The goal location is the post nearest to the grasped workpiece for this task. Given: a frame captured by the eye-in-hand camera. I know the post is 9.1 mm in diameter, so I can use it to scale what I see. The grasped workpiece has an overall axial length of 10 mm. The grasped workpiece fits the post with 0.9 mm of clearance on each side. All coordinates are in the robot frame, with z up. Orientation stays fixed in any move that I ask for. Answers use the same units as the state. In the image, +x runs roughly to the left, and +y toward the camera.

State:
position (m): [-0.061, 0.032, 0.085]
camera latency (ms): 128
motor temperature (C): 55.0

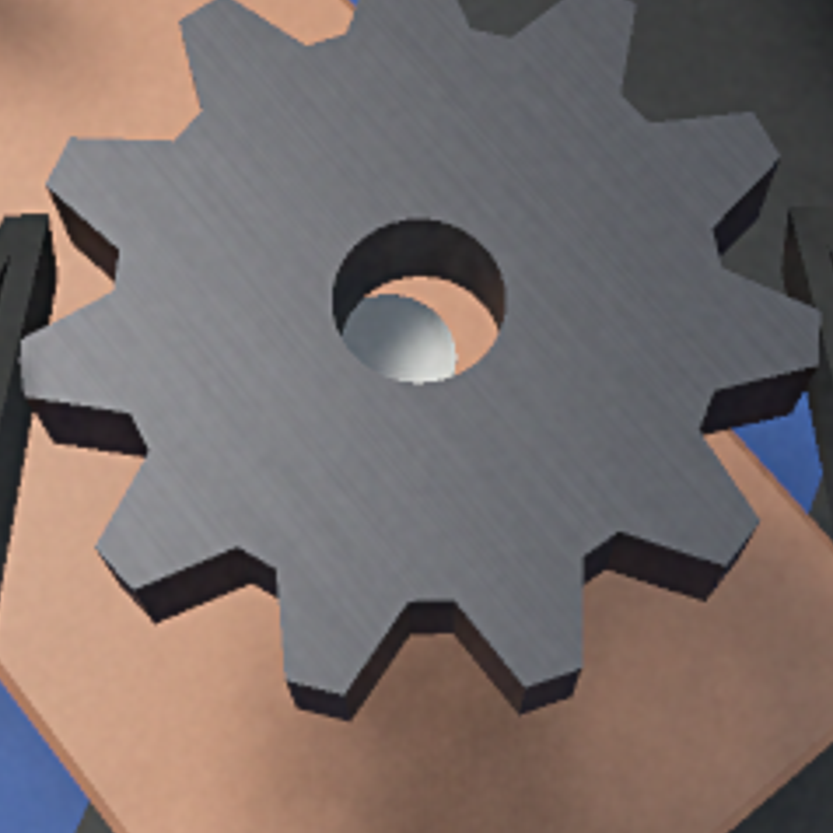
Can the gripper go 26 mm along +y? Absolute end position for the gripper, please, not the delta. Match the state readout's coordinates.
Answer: [-0.061, 0.058, 0.085]

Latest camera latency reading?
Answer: 128 ms

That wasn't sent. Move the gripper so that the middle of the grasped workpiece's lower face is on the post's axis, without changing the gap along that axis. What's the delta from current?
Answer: [0.002, 0.000, 0.000]
